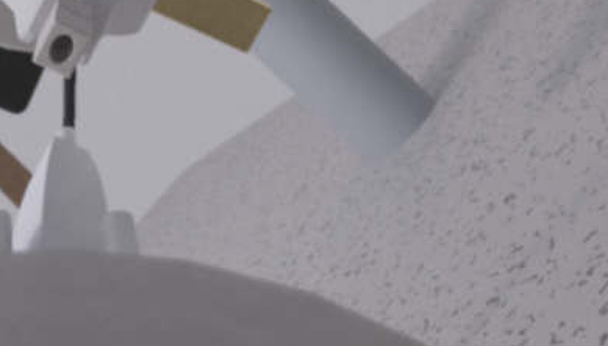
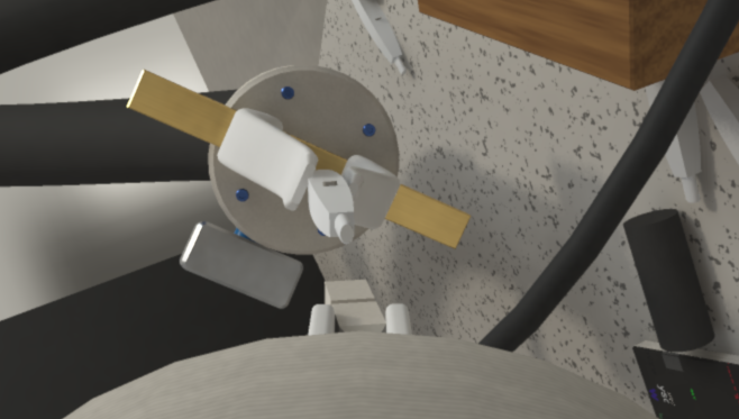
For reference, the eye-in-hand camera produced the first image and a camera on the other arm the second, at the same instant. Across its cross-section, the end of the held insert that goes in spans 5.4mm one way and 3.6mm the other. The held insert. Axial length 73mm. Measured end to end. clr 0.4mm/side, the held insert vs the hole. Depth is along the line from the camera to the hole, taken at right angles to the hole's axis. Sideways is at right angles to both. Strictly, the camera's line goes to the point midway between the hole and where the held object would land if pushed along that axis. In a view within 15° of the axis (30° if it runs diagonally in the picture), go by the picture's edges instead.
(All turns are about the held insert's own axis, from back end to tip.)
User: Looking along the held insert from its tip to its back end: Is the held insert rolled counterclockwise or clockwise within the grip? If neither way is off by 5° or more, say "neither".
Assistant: counterclockwise

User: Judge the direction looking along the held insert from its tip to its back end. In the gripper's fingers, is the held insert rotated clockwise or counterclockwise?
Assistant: counterclockwise

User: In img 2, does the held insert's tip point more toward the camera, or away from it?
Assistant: toward

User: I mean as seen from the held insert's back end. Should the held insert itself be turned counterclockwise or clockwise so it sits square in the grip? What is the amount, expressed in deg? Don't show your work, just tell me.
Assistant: counterclockwise, 27°
